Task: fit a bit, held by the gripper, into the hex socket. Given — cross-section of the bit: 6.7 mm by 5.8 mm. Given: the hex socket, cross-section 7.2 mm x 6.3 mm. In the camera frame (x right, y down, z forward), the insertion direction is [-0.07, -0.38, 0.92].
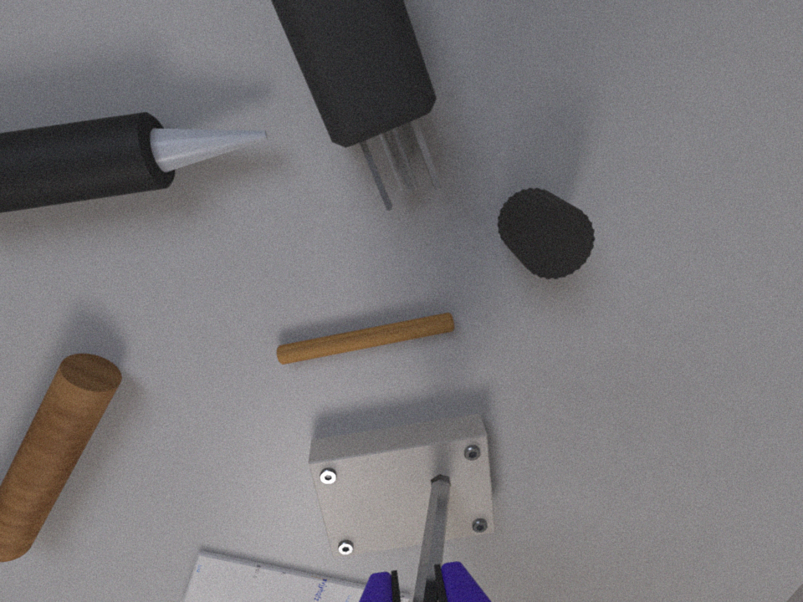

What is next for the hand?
Tilt the bit's back end 13° right and 5° away from the camera, pivoting on its tip. Roll it 2° counterclockwise, as seen from its back end. Then push it straight in.
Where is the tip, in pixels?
(441, 486)
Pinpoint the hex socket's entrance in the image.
(440, 483)
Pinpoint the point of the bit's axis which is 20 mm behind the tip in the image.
(434, 533)
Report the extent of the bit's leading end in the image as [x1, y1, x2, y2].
[432, 479, 450, 494]
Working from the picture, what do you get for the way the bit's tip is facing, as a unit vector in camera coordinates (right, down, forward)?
[0.16, -0.34, 0.93]
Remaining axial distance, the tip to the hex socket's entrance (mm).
1.8 mm
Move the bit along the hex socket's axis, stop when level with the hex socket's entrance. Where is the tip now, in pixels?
(440, 483)
